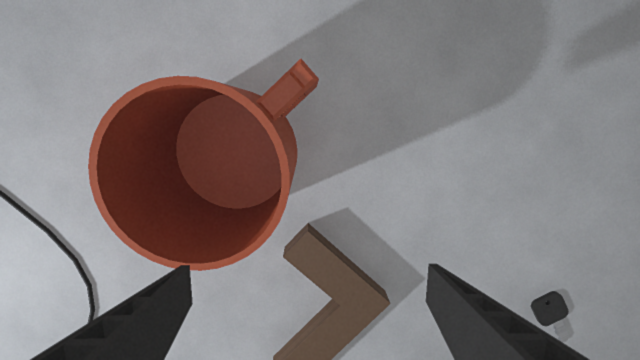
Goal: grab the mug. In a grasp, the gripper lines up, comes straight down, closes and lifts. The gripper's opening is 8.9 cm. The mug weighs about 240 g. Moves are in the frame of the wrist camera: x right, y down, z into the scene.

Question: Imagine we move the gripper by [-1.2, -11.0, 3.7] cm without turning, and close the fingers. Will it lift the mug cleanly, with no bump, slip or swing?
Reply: No

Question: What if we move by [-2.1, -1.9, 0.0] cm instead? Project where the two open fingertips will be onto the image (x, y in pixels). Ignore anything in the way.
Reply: [135, 233] and [371, 233]

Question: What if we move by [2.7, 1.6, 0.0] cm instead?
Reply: [264, 328] and [498, 325]

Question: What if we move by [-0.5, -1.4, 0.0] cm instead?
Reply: [177, 247] and [413, 246]

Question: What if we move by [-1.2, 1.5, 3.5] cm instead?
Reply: [194, 293] and [379, 292]

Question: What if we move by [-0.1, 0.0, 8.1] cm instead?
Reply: [239, 243] and [383, 243]

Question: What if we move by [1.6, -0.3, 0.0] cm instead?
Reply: [233, 275] and [468, 273]

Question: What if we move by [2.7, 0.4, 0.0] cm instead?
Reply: [262, 295] and [496, 293]
